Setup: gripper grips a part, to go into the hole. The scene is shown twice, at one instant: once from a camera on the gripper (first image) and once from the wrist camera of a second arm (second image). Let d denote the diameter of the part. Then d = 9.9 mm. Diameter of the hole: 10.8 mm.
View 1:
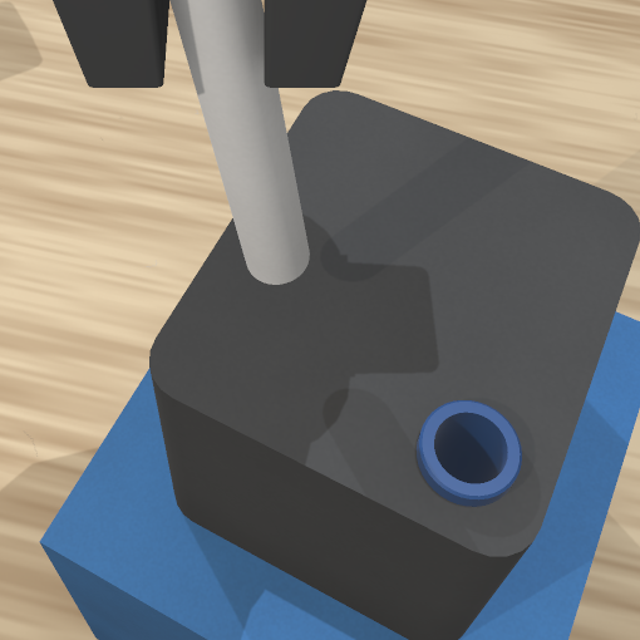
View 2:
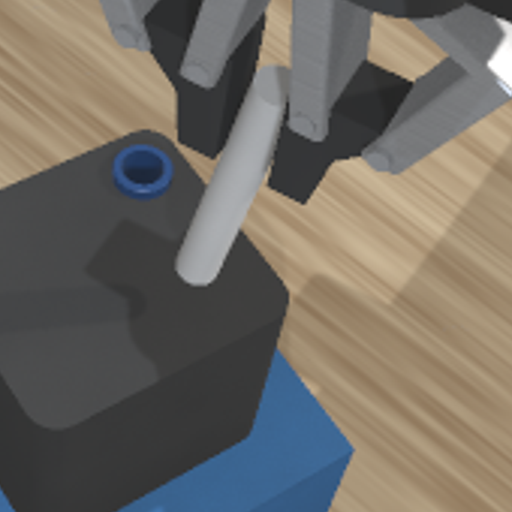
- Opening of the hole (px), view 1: [470, 447]
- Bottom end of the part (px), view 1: [277, 256]
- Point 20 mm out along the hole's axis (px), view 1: [496, 391]
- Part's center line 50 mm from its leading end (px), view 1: [223, 31]
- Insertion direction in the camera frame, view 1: [0.00, 0.60, 0.80]
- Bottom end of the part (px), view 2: [196, 266]
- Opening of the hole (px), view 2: [142, 167]
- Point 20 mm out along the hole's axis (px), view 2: [149, 114]
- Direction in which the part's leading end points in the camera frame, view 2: [-0.24, 0.51, 0.83]
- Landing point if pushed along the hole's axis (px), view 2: [192, 293]
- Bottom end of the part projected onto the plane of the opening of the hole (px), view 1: [276, 292]

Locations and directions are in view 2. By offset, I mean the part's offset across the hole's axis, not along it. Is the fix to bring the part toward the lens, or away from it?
Away from the lens, 34.8 mm.

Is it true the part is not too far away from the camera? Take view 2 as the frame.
Yes

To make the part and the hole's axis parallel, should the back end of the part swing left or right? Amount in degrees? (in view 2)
Left, 7°

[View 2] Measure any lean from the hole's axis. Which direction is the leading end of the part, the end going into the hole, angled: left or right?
left
